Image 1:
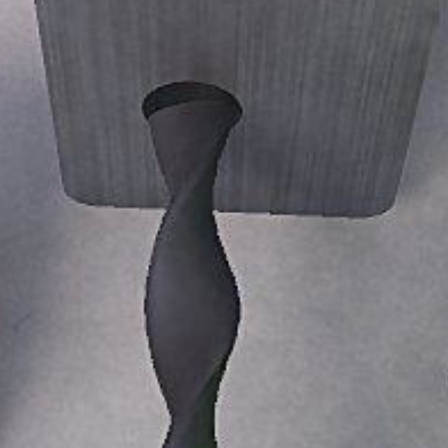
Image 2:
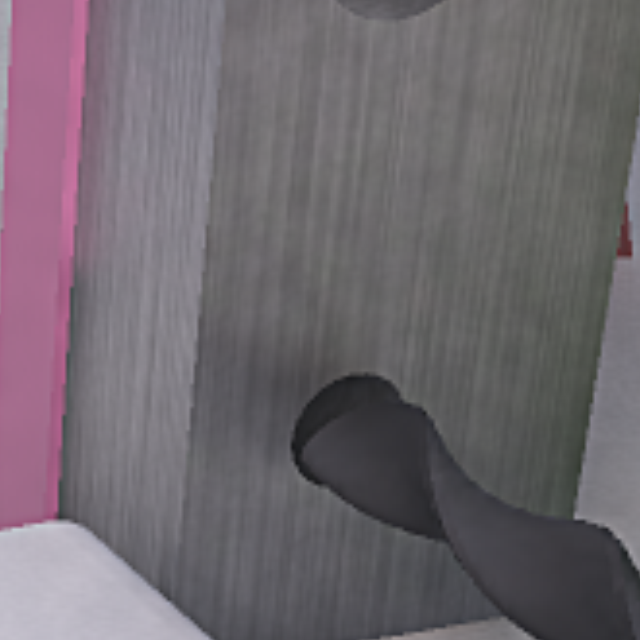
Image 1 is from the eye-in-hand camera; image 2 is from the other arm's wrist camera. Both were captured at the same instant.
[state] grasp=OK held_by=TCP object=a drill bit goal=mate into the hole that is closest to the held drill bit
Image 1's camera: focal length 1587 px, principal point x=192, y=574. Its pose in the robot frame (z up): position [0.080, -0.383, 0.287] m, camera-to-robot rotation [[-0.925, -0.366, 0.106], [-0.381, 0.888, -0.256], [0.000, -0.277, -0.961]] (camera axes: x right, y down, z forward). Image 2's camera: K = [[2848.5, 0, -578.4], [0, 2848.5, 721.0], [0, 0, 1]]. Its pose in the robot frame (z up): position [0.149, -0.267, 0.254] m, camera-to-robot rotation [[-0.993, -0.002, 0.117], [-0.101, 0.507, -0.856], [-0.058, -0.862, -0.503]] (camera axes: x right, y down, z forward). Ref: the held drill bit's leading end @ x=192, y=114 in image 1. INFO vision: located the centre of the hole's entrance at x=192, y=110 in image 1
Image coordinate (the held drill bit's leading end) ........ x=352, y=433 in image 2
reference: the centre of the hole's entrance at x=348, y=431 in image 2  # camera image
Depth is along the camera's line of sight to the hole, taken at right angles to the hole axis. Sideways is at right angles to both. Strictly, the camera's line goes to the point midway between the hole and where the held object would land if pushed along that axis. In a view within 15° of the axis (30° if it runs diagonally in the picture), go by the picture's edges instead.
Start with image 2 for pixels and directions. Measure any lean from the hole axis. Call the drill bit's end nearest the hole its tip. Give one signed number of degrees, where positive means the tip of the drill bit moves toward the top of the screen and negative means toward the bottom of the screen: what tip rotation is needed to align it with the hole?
2
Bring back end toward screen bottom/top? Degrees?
Toward screen bottom, 2°
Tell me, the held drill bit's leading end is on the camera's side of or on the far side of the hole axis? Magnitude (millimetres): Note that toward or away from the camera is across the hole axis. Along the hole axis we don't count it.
far side, 0.1 mm
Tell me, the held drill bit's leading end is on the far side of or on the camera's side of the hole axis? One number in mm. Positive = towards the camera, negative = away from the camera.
-0.1
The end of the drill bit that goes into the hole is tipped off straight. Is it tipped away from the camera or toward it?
toward
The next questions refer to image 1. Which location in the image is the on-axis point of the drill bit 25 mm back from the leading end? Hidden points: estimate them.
x=192, y=386
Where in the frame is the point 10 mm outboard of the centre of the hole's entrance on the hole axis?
x=186, y=215
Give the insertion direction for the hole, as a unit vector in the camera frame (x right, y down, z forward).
[0.05, -0.96, 0.28]
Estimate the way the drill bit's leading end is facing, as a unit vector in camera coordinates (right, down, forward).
[0.00, -0.96, 0.28]
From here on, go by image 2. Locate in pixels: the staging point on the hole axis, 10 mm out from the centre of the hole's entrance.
x=426, y=490
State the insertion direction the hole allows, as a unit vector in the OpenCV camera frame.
[-0.24, -0.48, 0.85]
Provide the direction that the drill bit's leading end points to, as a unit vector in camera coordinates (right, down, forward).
[-0.28, -0.47, 0.84]
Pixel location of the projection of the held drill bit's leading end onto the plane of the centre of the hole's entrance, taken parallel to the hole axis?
x=349, y=431
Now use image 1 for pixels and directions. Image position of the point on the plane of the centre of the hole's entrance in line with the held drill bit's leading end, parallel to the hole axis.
x=192, y=110
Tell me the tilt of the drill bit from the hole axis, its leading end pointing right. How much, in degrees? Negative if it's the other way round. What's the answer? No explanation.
-3
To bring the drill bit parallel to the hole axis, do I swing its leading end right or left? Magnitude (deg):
right, 3°
